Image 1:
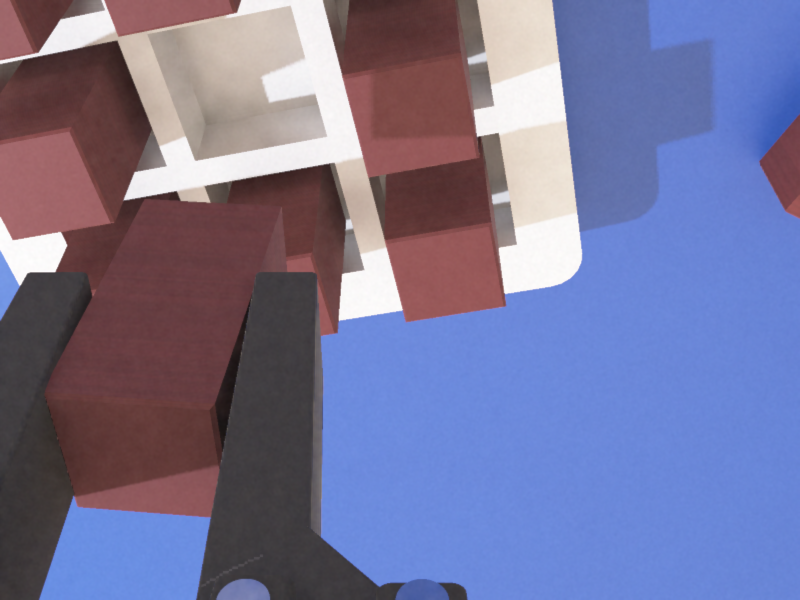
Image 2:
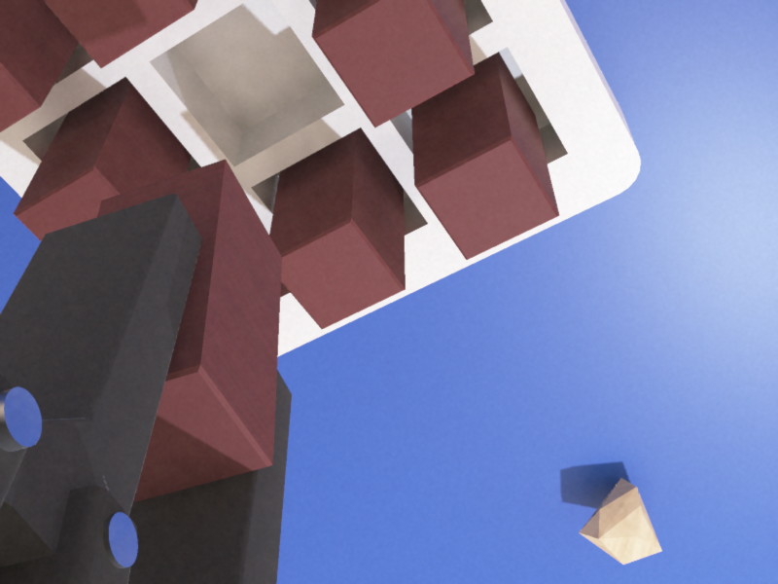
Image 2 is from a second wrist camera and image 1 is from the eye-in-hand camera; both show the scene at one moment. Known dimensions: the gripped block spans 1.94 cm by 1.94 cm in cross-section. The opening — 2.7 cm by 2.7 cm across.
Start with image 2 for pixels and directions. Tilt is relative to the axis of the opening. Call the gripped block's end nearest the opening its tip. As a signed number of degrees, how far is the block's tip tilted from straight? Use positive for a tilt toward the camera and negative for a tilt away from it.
+3.8°
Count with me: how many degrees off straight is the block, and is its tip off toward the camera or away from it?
3.8 degrees, toward the camera.
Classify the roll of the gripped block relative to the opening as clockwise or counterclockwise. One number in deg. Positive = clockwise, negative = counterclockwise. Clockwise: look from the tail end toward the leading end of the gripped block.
11.6
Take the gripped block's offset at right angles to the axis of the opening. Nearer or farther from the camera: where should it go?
farther
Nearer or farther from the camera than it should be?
nearer
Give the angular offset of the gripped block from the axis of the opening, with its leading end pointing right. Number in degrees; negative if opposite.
-4.2
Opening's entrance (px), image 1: (240, 87)
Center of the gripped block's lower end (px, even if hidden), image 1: (221, 256)
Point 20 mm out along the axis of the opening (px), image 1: (226, 139)
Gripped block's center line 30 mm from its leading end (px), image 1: (164, 400)
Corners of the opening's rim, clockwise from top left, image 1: (147, 34), (290, 5), (327, 136), (194, 161)
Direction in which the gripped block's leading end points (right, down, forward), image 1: [0.10, -0.62, 0.78]
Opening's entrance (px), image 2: (248, 83)
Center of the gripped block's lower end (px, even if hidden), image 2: (194, 227)
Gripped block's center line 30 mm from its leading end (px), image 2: (172, 378)
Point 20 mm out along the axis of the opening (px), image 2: (235, 134)
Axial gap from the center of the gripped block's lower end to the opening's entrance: 55.1 mm
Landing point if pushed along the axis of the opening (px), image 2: (239, 65)
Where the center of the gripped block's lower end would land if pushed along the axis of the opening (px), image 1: (261, 87)
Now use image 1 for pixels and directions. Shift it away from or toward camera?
Away
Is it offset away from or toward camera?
Toward
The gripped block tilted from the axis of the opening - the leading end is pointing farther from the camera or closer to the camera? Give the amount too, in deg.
Closer, 2.7°
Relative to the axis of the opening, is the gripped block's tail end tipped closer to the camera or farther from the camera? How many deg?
Farther, 2.7°
